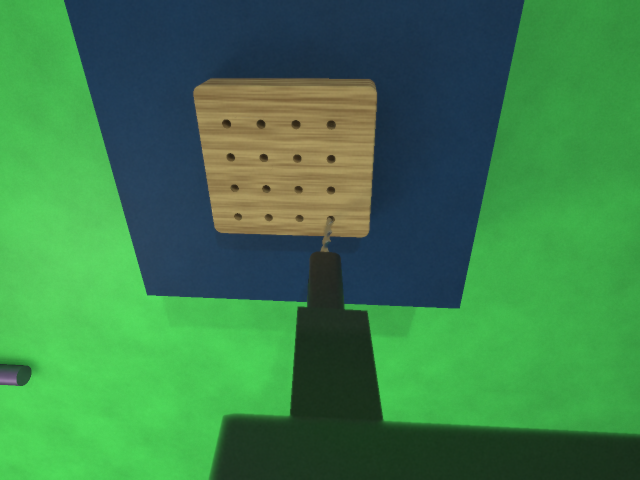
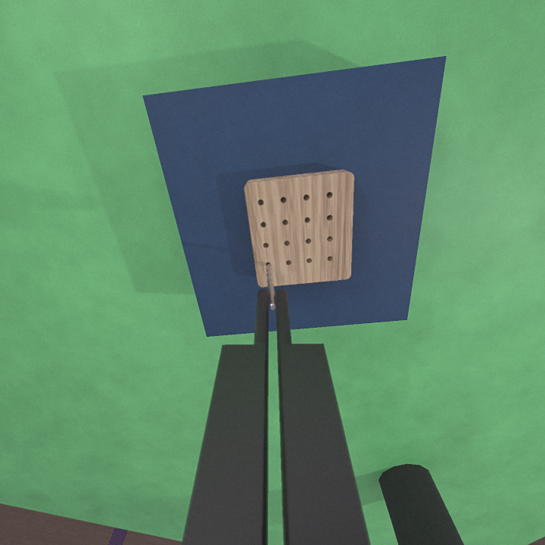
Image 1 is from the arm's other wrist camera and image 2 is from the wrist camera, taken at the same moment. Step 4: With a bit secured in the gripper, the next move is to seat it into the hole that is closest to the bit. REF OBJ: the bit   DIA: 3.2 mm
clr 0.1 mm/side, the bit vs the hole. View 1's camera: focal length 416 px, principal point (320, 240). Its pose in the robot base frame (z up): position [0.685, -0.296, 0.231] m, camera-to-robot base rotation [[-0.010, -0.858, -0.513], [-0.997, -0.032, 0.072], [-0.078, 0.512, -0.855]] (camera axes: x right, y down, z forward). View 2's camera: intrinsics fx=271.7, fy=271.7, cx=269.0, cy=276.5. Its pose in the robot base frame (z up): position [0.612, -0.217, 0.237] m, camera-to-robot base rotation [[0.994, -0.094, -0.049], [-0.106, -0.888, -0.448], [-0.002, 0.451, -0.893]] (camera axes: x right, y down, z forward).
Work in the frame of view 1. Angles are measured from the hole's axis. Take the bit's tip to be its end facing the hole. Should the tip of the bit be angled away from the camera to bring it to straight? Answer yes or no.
no
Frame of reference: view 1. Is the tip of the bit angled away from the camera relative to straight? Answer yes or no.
yes
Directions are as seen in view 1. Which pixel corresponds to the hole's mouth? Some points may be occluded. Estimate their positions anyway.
(330, 219)
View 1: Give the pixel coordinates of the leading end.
(330, 220)
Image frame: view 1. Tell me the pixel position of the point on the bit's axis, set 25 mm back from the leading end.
(325, 249)
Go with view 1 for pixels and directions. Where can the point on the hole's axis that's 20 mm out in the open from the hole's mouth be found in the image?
(327, 244)
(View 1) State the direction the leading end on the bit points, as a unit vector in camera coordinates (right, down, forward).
[0.10, -0.47, 0.88]
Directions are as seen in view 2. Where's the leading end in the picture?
(268, 265)
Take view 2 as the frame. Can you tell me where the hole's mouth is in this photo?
(268, 264)
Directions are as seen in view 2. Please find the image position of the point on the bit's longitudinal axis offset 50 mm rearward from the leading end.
(272, 306)
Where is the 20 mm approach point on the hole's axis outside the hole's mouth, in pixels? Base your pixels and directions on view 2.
(267, 278)
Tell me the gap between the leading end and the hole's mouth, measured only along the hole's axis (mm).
1.2 mm
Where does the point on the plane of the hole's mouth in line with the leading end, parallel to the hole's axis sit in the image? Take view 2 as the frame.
(268, 264)
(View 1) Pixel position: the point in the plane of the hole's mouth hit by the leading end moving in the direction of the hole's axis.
(330, 219)
